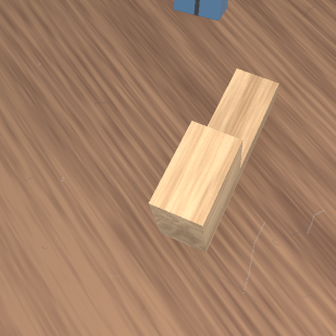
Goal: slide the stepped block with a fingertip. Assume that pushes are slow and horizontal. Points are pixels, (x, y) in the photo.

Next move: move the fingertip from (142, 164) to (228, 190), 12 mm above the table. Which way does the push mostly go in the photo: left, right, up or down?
right

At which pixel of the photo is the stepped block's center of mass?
(211, 168)

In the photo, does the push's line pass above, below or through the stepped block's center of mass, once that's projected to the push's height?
Below it

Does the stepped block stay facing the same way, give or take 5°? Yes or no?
No
